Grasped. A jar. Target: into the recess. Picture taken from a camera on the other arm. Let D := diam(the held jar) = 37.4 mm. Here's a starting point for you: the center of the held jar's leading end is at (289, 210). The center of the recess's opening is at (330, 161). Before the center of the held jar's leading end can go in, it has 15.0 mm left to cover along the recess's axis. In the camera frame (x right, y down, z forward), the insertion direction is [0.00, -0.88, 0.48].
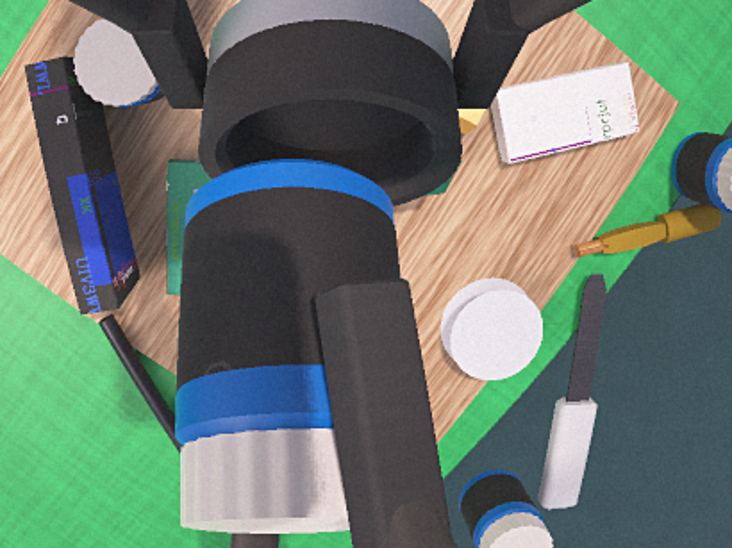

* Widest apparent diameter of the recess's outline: 210 px
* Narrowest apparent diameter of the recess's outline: 99 px
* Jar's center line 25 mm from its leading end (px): (292, 341)
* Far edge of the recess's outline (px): (327, 204)
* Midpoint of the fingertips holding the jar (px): (289, 320)
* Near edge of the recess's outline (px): (333, 105)
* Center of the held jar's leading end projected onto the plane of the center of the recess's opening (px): (291, 138)
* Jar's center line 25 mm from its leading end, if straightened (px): (286, 345)
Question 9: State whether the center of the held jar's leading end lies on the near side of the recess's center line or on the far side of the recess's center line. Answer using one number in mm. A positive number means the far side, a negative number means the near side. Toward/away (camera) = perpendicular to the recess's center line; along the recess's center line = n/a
-9.4
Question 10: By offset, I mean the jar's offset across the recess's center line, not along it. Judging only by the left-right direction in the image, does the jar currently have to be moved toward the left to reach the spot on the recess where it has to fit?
No
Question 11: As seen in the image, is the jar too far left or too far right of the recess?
Too far left
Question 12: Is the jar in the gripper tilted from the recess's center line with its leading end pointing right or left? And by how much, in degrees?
2.6 deg left
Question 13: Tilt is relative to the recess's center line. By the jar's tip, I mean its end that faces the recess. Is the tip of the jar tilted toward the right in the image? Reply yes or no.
no
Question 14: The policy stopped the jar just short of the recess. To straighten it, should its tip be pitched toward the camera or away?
Its tip should be pitched toward the camera.
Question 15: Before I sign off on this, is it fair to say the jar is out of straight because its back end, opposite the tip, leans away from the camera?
No
